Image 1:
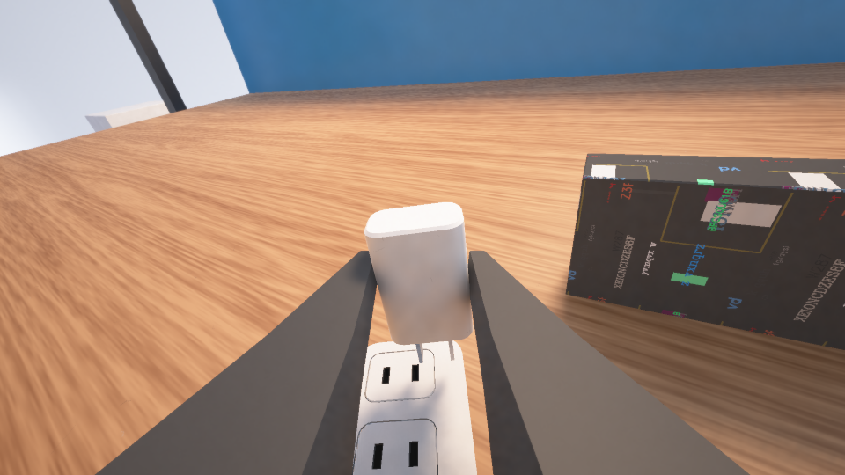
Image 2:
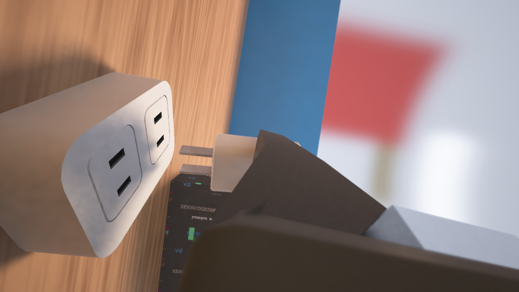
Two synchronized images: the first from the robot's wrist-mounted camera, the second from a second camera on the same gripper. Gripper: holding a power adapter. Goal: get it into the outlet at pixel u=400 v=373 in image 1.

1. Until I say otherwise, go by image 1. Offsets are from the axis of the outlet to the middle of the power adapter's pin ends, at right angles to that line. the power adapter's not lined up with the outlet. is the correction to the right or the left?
to the left

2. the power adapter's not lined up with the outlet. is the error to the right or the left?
to the right

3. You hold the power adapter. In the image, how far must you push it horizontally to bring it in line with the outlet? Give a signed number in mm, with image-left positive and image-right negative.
+16.4 mm

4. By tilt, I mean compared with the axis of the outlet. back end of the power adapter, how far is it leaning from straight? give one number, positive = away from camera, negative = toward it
+4°

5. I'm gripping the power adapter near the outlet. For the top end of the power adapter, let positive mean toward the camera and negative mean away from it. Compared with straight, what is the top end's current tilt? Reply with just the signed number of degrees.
-4

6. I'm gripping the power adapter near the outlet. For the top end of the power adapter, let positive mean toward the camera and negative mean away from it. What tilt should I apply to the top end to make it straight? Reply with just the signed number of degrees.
4
